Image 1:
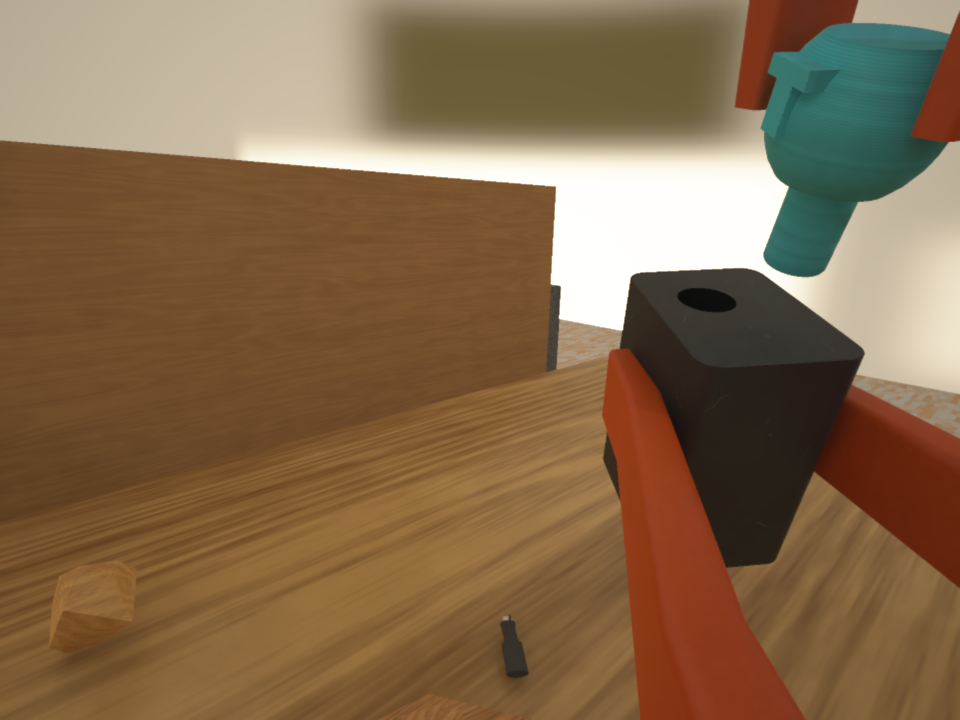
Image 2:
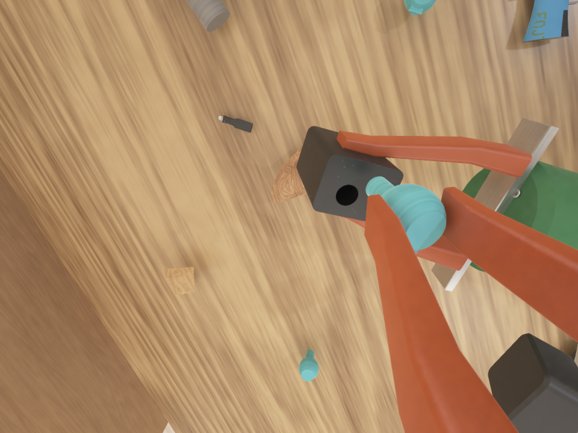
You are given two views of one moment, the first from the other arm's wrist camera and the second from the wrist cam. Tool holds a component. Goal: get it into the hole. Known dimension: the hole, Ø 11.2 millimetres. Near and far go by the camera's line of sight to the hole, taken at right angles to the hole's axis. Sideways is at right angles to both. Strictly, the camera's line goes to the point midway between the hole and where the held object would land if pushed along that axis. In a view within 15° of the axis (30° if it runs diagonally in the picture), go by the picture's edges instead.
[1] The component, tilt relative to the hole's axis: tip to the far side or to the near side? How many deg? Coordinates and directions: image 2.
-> near side, 8°
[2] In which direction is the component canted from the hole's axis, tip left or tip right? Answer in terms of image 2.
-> left
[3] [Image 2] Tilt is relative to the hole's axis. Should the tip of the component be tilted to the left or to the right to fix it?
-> The tip should be tilted to the right.
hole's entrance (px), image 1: [706, 299]
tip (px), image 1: [793, 262]
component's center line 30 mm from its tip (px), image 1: [871, 81]
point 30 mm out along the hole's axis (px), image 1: [744, 139]
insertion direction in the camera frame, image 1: [0.01, 0.85, 0.53]
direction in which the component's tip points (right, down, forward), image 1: [0.00, 0.75, 0.66]
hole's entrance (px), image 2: [347, 195]
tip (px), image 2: [376, 186]
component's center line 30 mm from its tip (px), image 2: [415, 222]
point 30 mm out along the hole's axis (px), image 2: [368, 227]
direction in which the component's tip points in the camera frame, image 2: [-0.28, -0.52, 0.81]
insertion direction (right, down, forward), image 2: [-0.13, -0.48, 0.87]
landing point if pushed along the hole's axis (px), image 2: [368, 178]
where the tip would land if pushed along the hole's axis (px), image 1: [777, 312]
